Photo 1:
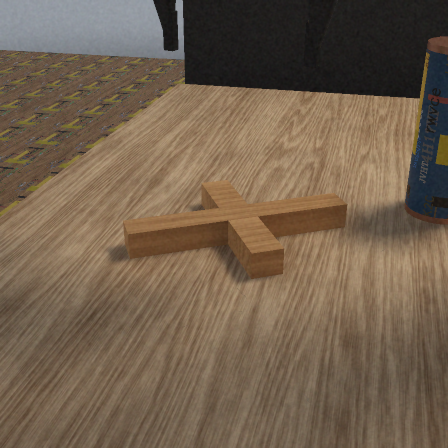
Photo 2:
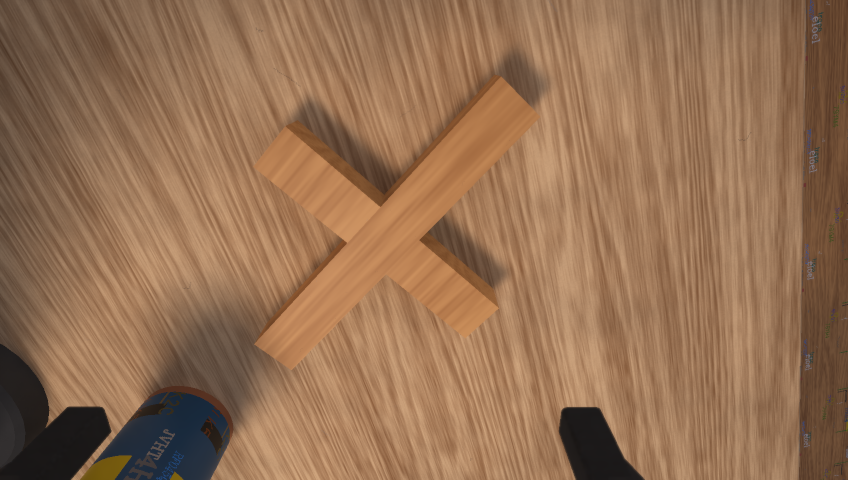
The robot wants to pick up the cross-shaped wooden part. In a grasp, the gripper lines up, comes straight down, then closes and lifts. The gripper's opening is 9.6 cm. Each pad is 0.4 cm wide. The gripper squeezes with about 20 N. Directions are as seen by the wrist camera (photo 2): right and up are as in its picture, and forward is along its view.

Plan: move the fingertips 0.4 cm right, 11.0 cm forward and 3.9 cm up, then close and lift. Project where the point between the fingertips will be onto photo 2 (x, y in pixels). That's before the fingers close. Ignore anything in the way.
(390, 238)

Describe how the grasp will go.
It's held firmly, and lifts cleanly.

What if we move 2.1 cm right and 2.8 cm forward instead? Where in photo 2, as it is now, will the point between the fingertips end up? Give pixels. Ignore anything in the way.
(429, 380)

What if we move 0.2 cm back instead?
(332, 422)
